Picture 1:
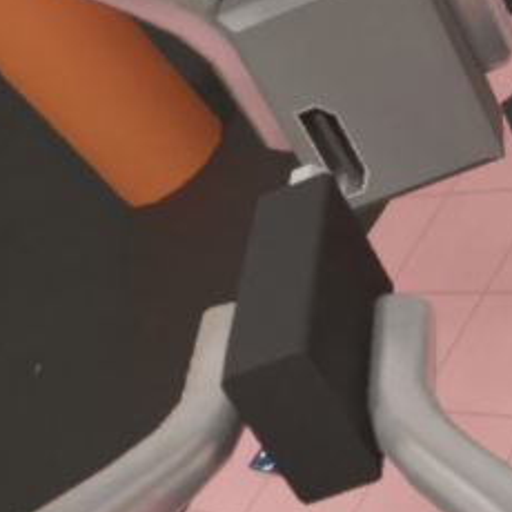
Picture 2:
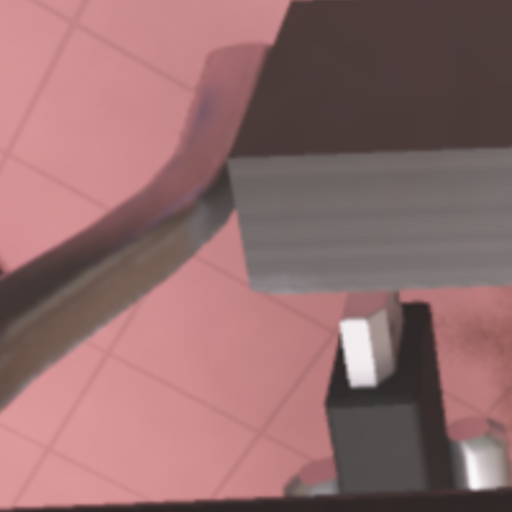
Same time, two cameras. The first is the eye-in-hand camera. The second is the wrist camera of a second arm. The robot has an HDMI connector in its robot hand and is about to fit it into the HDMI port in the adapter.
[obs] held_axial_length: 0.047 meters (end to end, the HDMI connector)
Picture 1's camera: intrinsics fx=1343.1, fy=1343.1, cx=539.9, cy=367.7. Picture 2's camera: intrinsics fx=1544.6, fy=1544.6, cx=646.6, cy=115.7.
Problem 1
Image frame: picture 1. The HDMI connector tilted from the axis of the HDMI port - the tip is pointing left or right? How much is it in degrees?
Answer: left, 0.6 deg

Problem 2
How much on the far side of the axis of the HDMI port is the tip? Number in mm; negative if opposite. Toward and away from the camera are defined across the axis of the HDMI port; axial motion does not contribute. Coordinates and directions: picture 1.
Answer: 1

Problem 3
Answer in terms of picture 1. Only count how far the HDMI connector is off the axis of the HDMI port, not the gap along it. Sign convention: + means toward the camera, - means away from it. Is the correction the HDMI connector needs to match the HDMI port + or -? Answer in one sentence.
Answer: The correction is +.

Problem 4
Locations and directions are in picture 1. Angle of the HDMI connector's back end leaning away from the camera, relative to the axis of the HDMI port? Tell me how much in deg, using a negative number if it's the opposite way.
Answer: -1.3
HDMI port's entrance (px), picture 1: (336, 150)
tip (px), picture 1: (332, 207)
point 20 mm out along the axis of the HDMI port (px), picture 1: (324, 227)
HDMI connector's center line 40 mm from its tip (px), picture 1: (308, 393)
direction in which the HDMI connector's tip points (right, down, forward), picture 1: [-0.06, -0.60, 0.80]
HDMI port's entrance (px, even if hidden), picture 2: (352, 179)
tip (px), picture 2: (369, 282)
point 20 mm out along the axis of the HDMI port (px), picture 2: (372, 332)
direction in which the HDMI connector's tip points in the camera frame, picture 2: [-0.04, -0.88, -0.47]
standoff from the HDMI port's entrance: 14 mm
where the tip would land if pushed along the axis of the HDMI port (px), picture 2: (354, 174)
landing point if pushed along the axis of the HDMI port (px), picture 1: (340, 156)
